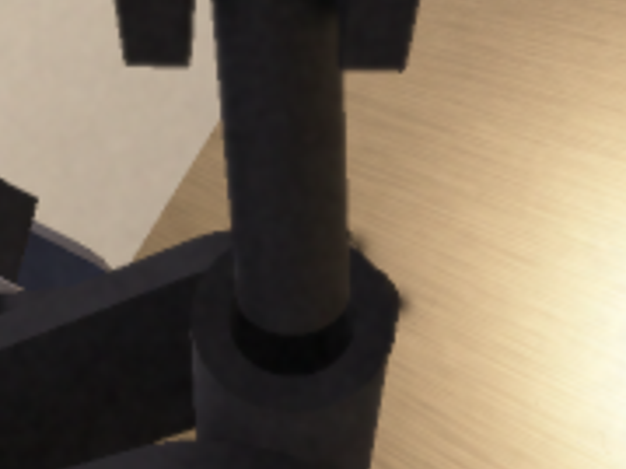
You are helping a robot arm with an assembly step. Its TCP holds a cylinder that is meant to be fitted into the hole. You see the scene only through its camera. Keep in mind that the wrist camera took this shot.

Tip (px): [293, 291]
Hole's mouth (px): [291, 318]
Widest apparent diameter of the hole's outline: 127 px
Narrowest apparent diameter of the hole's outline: 114 px
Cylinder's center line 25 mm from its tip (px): [278, 34]
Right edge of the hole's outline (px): [355, 322]
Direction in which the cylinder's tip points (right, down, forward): [0.07, 0.71, 0.70]
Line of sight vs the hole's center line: 26°
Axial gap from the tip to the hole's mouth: 3.7 mm
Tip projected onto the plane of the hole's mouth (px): [291, 313]

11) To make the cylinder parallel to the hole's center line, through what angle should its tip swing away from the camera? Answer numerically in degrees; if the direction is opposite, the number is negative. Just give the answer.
16

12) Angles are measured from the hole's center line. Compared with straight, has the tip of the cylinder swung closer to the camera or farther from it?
closer

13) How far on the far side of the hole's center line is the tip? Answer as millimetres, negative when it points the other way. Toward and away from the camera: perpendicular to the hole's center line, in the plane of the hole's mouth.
0.4

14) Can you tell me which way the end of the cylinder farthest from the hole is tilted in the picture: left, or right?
Left

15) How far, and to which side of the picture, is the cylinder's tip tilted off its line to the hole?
4° to the right
